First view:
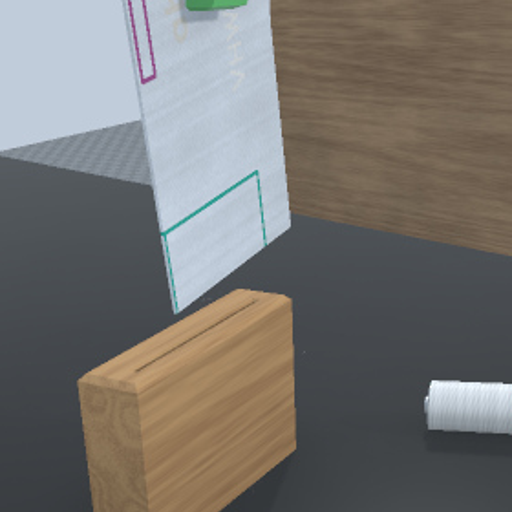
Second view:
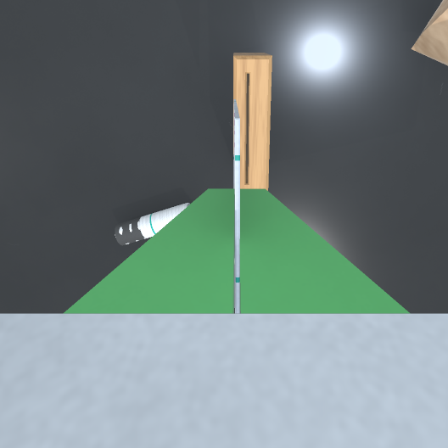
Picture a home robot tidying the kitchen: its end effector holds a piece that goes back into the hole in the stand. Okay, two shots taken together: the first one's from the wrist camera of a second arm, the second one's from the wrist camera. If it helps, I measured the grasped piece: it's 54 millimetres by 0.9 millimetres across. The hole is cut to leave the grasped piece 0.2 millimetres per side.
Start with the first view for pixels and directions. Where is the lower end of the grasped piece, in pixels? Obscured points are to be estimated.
(236, 267)
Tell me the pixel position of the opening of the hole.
(199, 332)
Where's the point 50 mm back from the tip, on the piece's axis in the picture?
(209, 61)
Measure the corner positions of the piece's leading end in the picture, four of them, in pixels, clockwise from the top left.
(177, 311), (285, 228), (288, 229), (180, 312)
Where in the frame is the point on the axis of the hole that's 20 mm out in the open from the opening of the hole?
(193, 255)
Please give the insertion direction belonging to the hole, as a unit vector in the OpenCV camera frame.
[0.08, 0.89, 0.44]
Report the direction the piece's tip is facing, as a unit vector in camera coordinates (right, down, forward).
[0.15, 0.84, 0.52]
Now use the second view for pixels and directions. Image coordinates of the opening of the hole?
(247, 131)
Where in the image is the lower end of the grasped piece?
(234, 160)
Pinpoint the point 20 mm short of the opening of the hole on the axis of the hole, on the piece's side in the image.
(249, 143)
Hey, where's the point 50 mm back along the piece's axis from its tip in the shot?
(235, 197)
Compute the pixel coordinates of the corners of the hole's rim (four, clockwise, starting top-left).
(246, 75), (249, 75), (248, 182), (245, 182)
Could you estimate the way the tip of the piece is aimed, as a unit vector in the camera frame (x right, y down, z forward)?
[-0.01, -0.17, 0.99]
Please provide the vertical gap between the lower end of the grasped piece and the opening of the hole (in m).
0.015 m
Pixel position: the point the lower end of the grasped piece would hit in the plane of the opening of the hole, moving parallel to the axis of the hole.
(234, 150)
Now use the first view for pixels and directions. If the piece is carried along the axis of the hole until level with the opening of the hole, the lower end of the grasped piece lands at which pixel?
(239, 323)
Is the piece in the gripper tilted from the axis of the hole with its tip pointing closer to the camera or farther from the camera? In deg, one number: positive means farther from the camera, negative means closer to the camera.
5.6
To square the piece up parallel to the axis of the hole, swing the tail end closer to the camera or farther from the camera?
Farther
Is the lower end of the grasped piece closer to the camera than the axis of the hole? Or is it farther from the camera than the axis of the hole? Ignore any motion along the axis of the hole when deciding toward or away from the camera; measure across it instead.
Farther
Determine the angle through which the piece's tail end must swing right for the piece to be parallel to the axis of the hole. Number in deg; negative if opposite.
4.3
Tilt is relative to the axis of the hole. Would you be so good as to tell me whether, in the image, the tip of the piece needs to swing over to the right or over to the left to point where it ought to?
It needs to swing 4.3° over to the left.
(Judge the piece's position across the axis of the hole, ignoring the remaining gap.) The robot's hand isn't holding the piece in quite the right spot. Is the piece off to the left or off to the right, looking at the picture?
It's off to the right.
